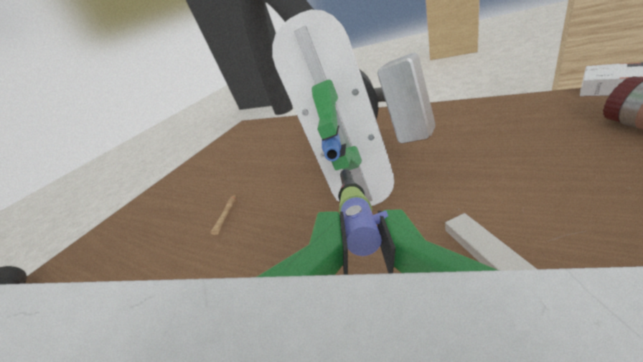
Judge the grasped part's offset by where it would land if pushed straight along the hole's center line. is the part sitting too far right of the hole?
yes
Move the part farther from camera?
No
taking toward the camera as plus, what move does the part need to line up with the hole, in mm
+3.5 mm
